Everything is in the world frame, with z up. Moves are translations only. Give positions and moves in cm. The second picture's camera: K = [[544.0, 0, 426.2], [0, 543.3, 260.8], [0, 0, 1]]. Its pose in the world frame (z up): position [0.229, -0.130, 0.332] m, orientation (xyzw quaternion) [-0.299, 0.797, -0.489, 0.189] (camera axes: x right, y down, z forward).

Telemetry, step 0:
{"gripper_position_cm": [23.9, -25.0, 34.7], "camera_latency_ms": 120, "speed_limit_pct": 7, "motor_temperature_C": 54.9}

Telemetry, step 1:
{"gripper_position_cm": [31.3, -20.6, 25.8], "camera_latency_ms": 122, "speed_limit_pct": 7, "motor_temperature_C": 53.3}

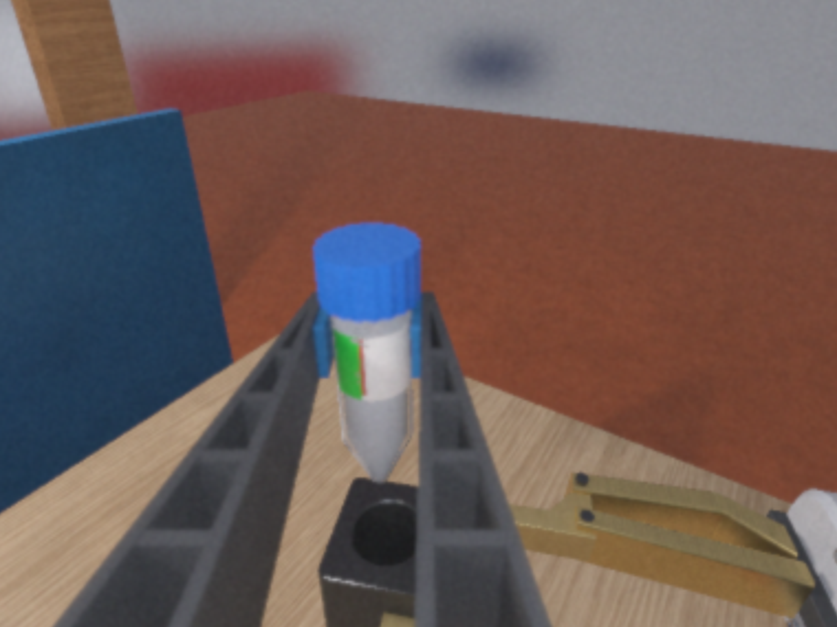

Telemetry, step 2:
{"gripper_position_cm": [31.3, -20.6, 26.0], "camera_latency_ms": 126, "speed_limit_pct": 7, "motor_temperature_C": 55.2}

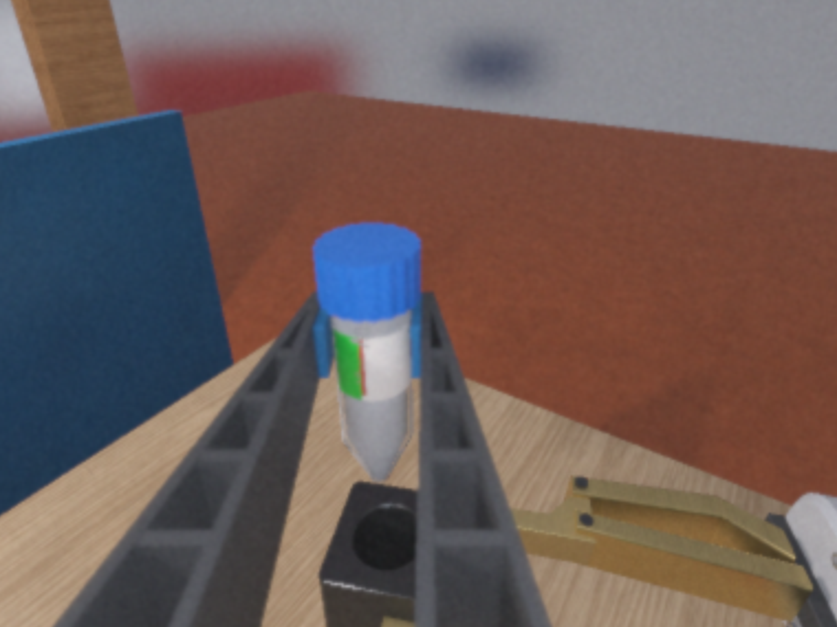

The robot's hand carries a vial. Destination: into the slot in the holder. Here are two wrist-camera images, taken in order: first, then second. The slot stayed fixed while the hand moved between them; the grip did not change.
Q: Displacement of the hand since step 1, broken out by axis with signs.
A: [0.0, 0.0, 0.2]
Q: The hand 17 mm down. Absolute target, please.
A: [31.3, -20.6, 24.3]
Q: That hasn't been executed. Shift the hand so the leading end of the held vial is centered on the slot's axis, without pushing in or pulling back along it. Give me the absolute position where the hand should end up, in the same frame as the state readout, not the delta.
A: [31.0, -20.6, 26.0]
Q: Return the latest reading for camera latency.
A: 126 ms
